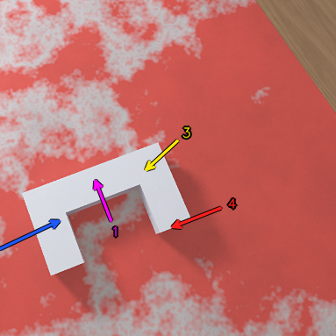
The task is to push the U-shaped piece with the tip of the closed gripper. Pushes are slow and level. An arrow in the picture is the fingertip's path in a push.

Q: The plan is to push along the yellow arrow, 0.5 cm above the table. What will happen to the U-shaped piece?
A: It slides along with almost no turn.
